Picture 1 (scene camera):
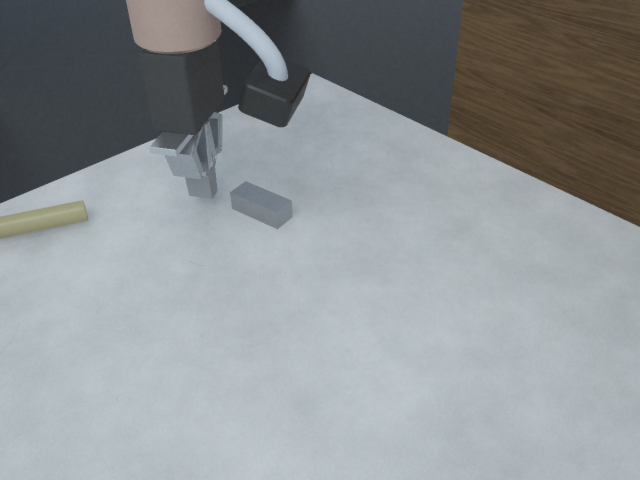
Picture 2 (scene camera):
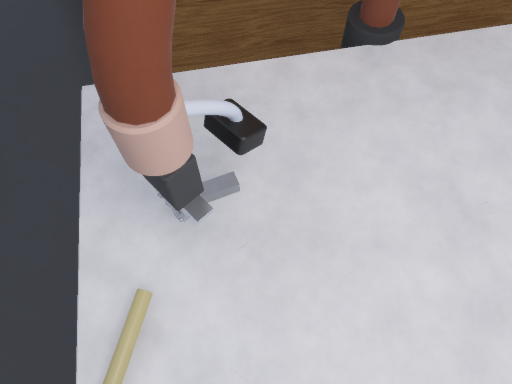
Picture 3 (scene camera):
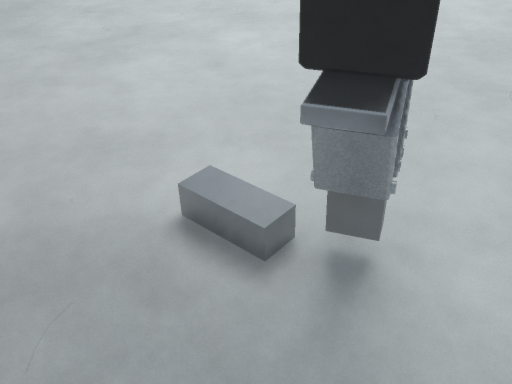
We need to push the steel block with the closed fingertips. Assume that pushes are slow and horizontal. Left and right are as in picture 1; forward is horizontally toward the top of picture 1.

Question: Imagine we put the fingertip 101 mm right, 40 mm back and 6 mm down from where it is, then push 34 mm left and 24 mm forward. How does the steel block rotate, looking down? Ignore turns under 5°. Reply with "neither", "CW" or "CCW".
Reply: CCW
